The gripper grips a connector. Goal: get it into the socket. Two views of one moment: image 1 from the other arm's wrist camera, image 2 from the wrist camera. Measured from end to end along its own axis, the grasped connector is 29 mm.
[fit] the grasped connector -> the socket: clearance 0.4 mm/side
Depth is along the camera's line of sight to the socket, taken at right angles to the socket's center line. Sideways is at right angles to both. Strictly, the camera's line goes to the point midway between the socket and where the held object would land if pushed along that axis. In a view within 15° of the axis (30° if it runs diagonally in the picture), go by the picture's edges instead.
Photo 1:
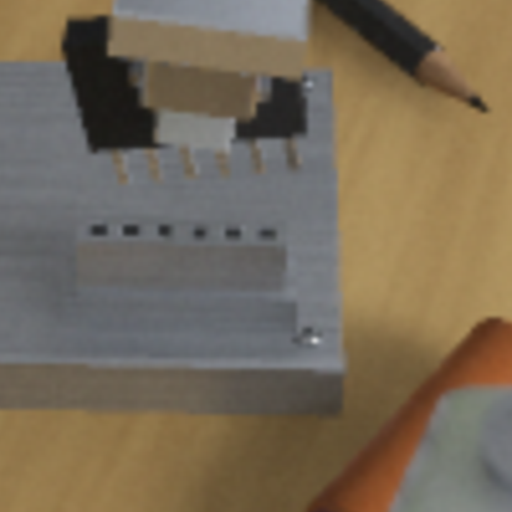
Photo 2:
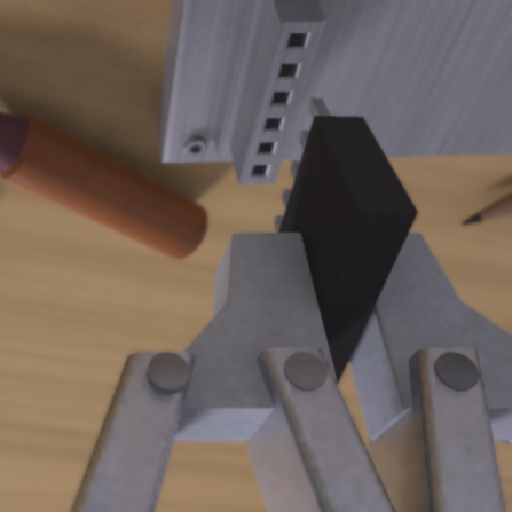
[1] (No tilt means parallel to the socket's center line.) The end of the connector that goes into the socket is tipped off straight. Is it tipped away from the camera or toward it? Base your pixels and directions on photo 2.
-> away
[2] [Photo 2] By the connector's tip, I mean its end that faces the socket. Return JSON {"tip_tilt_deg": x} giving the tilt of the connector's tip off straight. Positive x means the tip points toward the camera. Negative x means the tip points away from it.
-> {"tip_tilt_deg": -10.0}
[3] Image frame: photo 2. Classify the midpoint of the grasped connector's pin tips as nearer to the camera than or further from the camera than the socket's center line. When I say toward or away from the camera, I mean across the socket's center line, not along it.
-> Further
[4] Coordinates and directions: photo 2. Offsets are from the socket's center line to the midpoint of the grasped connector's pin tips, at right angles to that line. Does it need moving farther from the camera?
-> No.
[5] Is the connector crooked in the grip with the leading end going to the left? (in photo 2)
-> No
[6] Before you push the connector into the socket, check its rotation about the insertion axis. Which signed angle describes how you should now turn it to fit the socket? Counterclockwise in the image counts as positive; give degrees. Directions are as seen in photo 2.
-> +2.8°
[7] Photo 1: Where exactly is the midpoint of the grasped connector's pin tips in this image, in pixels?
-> (208,174)
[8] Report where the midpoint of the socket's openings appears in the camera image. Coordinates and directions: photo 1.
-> (181,230)
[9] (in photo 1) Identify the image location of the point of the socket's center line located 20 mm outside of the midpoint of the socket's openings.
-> (182,128)
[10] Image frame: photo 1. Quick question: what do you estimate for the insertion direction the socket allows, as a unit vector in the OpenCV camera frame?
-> [-0.09, 0.75, 0.66]
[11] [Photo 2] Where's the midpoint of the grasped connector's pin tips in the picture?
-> (291,179)
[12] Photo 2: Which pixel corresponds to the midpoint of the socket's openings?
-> (277,112)
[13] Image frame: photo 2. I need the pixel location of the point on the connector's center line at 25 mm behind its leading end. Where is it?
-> (337,294)
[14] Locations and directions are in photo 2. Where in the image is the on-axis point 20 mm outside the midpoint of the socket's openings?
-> (305,207)
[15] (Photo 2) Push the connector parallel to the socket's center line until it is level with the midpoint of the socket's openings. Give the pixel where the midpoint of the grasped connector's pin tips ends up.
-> (277,131)
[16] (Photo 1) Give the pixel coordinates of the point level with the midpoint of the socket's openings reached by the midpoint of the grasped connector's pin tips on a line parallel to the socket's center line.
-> (208,226)
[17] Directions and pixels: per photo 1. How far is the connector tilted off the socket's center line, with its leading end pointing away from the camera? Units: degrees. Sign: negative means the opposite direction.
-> 1.0
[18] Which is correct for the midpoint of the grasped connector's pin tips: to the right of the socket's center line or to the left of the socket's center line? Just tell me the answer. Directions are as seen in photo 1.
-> Right
